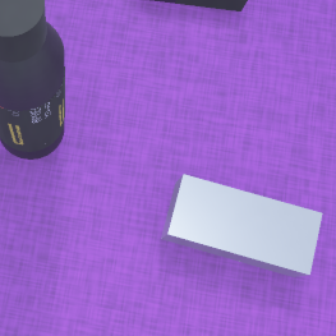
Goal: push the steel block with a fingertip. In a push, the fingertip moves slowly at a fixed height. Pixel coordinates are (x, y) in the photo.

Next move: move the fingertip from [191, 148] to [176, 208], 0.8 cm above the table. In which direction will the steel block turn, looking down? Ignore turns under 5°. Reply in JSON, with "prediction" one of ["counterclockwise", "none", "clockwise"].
{"prediction": "counterclockwise"}
